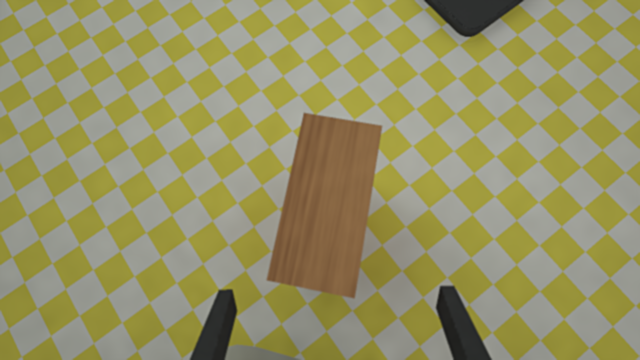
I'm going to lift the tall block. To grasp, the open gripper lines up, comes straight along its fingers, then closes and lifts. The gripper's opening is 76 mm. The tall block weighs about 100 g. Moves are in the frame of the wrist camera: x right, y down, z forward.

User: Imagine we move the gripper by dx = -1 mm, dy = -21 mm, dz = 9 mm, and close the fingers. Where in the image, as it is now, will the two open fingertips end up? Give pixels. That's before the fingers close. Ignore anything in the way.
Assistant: [237, 239] and [427, 236]

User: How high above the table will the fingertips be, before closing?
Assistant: 73 mm

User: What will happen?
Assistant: It's held firmly, and lifts cleanly.

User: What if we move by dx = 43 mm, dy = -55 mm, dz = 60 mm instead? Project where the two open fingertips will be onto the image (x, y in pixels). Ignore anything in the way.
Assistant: [340, 162] and [479, 159]

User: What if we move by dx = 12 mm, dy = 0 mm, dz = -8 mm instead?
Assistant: [262, 308] and [478, 305]

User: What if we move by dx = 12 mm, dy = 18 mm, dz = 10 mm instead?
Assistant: [269, 336] and [458, 333]

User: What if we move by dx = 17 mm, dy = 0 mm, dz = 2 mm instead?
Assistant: [282, 298] and [481, 295]

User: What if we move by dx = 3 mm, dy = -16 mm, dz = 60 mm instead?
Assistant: [266, 234] and [405, 231]

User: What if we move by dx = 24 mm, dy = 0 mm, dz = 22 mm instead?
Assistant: [301, 283] and [475, 280]
